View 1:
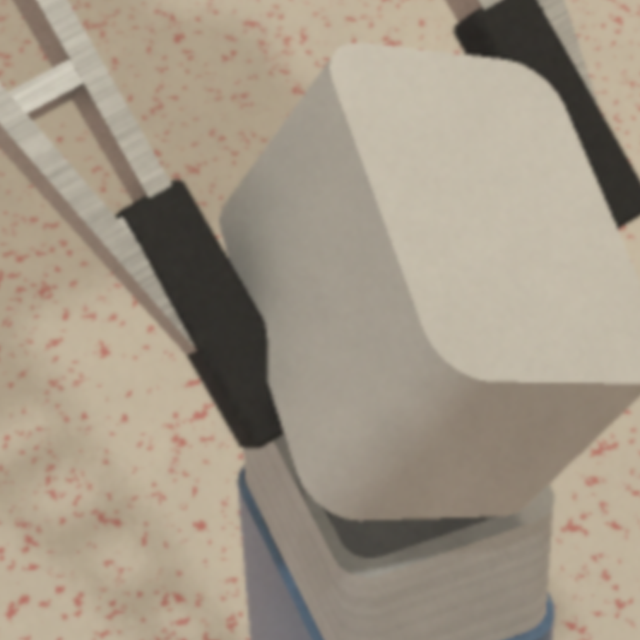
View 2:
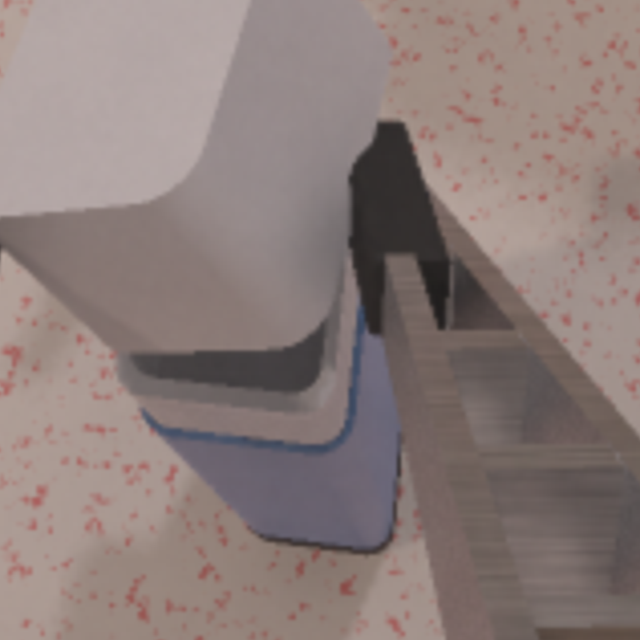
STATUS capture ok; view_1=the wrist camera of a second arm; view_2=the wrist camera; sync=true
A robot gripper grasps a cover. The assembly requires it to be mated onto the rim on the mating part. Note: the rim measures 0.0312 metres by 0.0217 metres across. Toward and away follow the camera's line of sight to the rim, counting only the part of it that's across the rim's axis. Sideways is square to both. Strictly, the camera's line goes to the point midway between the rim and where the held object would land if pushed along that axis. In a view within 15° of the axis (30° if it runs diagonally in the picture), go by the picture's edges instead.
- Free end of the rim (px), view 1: (391, 428)
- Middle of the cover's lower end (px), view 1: (374, 352)
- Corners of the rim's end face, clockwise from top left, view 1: (227, 352), (428, 291), (566, 510), (348, 586)
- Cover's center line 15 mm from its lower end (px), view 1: (457, 256)
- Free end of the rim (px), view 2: (239, 247)
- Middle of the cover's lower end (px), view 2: (248, 187)
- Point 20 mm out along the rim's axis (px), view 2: (208, 181)
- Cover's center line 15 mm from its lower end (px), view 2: (163, 89)
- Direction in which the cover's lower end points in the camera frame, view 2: [0.51, 0.62, 0.59]
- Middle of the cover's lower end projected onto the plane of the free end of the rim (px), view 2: (265, 230)
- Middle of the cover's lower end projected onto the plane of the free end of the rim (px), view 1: (375, 450)
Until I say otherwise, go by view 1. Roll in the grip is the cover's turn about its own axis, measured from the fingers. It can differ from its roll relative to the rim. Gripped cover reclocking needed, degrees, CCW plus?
+20°
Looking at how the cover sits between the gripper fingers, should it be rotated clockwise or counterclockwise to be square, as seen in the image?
Counterclockwise
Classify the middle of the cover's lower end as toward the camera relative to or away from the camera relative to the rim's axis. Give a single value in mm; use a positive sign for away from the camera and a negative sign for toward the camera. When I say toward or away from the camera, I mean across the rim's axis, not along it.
-2.7
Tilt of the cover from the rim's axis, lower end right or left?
Left
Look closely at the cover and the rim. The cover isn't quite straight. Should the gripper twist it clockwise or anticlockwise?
anticlockwise
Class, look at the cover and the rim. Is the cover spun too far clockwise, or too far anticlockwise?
clockwise
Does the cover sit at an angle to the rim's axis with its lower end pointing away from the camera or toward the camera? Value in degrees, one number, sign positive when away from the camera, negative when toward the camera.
5
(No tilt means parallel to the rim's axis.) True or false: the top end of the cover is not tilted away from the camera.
True
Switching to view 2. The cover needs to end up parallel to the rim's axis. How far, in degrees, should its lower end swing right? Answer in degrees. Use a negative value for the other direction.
-13
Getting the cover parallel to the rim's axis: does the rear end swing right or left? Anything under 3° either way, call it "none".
Right
